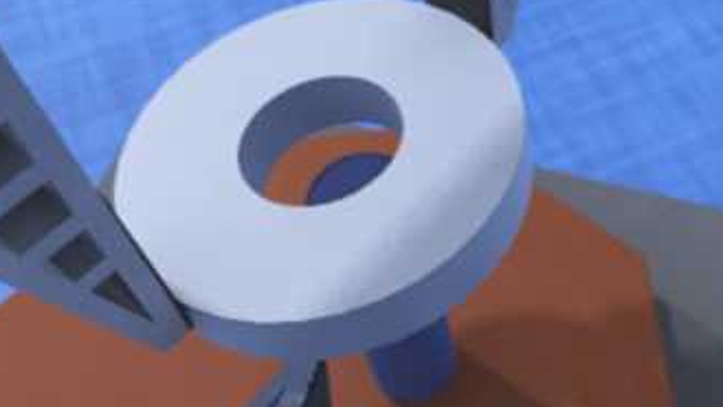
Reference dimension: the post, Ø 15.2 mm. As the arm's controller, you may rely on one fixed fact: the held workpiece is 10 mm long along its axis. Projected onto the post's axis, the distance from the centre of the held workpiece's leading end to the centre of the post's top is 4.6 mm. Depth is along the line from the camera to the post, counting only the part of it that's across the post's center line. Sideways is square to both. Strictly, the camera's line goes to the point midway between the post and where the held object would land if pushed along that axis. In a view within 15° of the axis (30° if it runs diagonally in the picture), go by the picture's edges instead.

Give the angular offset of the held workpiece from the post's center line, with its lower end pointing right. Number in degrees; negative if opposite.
3

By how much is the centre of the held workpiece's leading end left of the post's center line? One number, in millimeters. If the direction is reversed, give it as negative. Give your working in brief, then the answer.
Lower end at [341, 183], post at [359, 190]
Gap along the axis ≈ 4.6 mm
Pushed straight on, it lands at [347, 202]
Its miss has a component of 14.5 px left
Scale that way ≈ 7.62 px/mm
Offset = 14.5 / 7.62 = 1.9 mm
So: 1.9

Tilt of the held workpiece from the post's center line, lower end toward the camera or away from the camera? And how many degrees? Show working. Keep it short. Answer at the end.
If it were straight, the held workpiece would be seen about 35° from end-on
It's seen about 40° from end-on
Its rear end leans 40 - 35 = 5° away from the camera, so its lower end points toward the camera
So: toward, 5°

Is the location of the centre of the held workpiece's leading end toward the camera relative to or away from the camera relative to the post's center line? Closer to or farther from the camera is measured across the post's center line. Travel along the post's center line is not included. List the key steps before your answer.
Lower end at [341, 183], post at [359, 190]
Gap along the axis ≈ 4.6 mm
Pushed straight on, it lands at [347, 202]
Its miss has a component of 7.8 px toward the camera
Scale that way ≈ 6.14 px/mm
Offset = 7.8 / 6.14 = 1.3 mm
So: toward
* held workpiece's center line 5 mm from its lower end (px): [330, 160]
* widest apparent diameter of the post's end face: 85 px
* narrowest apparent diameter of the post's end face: 68 px
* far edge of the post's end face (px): [348, 158]
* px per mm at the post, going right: 7.6
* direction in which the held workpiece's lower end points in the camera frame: [0.09, 0.64, 0.76]
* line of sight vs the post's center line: 34°
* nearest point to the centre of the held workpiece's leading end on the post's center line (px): [353, 171]
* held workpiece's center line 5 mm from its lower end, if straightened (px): [334, 162]
